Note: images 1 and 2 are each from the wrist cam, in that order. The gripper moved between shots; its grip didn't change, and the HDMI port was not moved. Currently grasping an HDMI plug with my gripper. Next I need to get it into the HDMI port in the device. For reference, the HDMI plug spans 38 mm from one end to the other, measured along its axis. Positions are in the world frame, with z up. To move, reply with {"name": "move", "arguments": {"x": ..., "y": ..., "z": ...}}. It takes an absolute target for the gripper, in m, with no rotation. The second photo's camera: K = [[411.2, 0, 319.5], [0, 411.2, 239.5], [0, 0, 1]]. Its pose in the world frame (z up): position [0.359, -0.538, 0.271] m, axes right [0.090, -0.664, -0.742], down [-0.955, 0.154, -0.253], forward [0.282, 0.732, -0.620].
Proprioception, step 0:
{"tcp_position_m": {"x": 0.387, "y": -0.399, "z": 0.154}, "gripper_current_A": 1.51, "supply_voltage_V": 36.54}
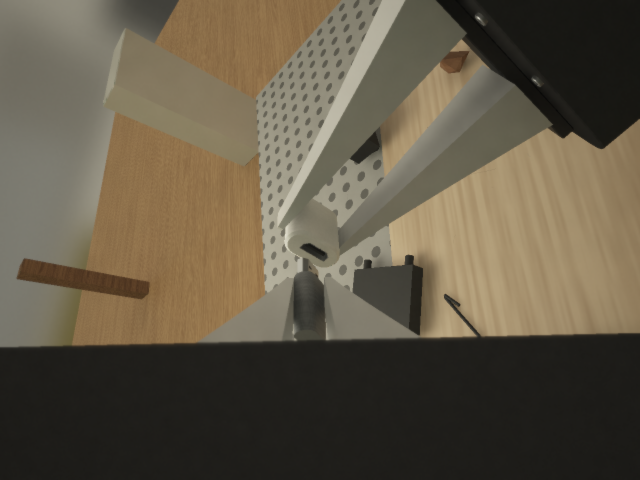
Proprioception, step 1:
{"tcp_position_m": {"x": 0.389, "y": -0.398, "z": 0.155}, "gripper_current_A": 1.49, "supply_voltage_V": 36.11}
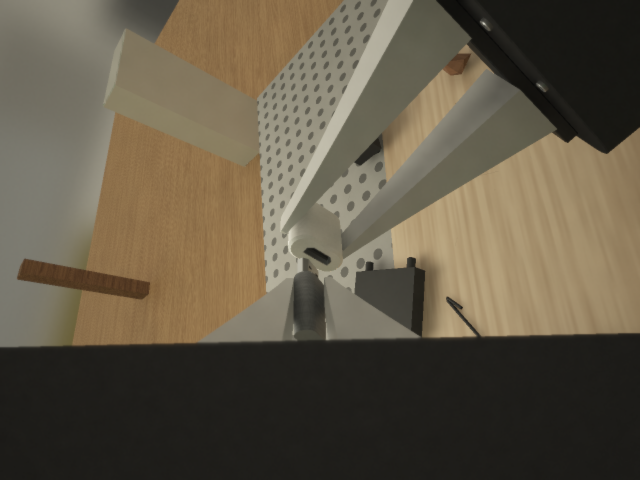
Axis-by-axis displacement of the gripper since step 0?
{"x": 0.002, "y": 0.001, "z": 0.001}
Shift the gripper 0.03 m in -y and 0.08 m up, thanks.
{"name": "move", "arguments": {"x": 0.389, "y": -0.428, "z": 0.235}}
